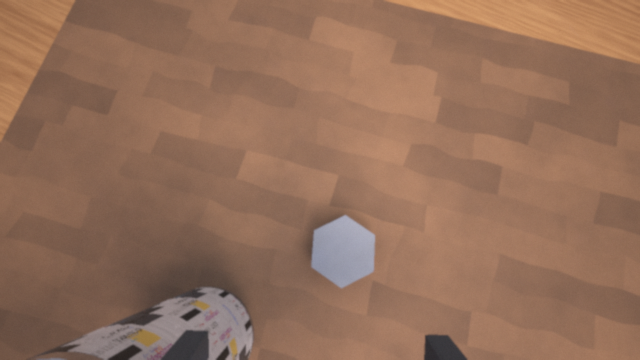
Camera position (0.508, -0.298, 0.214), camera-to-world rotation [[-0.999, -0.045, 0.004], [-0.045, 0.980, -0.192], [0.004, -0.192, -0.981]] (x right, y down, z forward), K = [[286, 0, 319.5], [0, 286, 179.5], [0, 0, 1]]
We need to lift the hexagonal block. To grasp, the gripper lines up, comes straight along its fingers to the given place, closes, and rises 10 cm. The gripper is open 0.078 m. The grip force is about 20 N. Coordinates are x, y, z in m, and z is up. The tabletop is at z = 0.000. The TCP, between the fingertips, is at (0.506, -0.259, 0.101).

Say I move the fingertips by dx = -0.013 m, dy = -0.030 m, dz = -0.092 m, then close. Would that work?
Yes

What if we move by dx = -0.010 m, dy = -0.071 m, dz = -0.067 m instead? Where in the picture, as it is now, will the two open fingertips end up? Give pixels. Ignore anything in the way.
(276, 185) and (399, 187)

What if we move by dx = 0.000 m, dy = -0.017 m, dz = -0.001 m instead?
(215, 293) and (421, 297)

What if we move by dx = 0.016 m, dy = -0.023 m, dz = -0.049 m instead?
(217, 263) and (360, 266)

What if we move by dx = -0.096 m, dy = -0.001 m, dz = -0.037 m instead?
(434, 322) and (594, 324)

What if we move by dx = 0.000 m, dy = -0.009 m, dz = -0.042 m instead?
(241, 295) and (394, 297)

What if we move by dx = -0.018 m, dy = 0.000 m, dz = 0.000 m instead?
(258, 346) and (474, 350)

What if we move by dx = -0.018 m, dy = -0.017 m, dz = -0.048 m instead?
(280, 277) and (424, 279)

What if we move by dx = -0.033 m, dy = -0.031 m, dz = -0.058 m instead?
(309, 251) and (442, 253)
